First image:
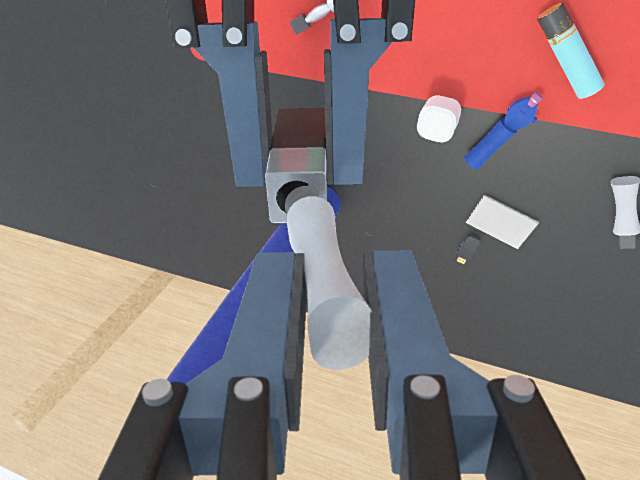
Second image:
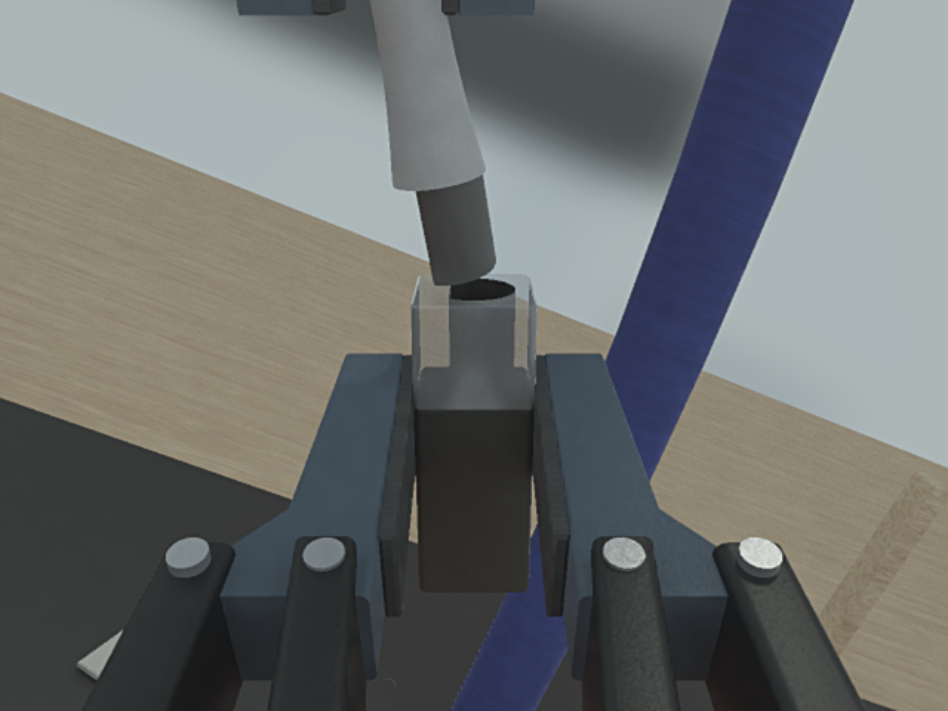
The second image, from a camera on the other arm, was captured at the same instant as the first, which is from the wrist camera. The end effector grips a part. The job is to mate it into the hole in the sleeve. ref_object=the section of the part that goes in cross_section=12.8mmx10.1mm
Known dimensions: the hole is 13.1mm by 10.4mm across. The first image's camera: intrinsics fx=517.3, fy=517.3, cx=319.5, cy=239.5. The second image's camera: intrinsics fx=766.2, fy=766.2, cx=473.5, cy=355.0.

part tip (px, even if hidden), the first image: (305, 204)
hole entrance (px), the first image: (296, 198)
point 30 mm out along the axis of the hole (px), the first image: (291, 257)
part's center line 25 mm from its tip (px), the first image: (316, 244)
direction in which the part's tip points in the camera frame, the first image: [-0.15, -0.50, 0.86]
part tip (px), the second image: (456, 270)
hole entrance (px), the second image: (473, 288)
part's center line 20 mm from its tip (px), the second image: (433, 141)
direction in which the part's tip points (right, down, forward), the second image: [0.16, 0.88, 0.44]
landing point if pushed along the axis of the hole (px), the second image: (456, 288)
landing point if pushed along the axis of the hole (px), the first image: (305, 198)
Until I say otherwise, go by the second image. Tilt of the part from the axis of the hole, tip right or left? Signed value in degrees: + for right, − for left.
9
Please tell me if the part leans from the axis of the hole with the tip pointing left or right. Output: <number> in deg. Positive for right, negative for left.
9
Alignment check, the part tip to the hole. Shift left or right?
right
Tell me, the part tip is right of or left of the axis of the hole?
left
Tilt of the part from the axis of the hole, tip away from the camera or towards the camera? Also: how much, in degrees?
6° away
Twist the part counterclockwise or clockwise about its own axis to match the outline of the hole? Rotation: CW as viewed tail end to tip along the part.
clockwise
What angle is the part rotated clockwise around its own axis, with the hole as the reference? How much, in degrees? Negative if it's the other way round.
-3
